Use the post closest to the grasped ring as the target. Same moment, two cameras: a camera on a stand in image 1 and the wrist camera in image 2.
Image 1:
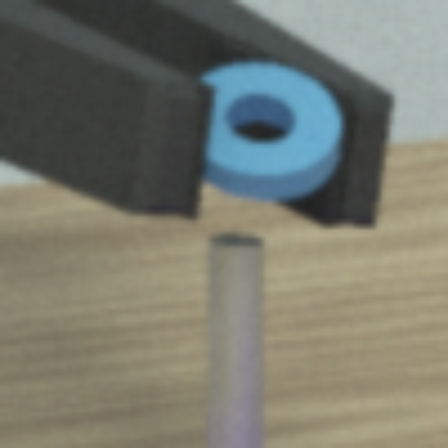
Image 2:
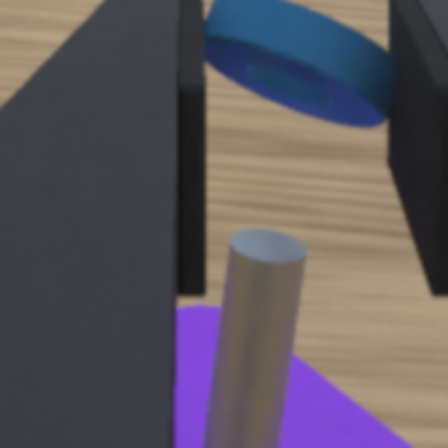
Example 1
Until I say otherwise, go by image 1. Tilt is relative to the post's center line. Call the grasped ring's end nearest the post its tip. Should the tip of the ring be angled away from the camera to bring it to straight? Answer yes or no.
no
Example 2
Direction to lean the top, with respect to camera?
Away from the camera.
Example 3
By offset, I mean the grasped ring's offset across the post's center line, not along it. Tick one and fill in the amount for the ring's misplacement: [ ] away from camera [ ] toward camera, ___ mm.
Toward camera, 5.1 mm
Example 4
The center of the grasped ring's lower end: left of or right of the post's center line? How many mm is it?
right, 2.7 mm
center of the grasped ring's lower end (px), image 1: (259, 146)
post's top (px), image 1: (236, 240)
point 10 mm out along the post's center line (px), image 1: (237, 160)
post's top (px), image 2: (268, 245)
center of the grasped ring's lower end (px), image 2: (288, 85)
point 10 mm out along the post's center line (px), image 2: (283, 138)
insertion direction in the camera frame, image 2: [-0.12, 0.97, 0.19]
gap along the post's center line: 13.0 mm
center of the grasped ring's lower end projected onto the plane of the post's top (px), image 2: (269, 219)
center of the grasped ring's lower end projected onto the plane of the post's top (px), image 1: (259, 251)
